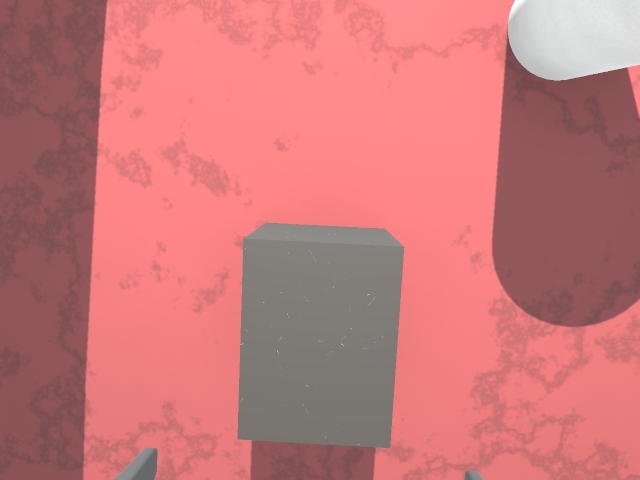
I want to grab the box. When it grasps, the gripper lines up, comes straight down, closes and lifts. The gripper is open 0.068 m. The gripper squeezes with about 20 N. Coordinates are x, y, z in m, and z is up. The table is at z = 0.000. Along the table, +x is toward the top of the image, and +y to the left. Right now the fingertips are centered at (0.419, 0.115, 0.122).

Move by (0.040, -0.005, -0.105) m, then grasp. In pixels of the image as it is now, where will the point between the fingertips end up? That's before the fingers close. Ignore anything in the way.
(332, 235)

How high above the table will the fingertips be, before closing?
0.017 m

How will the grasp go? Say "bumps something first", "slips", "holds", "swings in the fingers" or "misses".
holds

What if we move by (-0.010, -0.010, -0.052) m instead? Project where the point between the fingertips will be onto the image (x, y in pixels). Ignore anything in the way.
(346, 409)

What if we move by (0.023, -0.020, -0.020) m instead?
(390, 341)

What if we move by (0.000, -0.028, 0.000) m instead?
(439, 473)
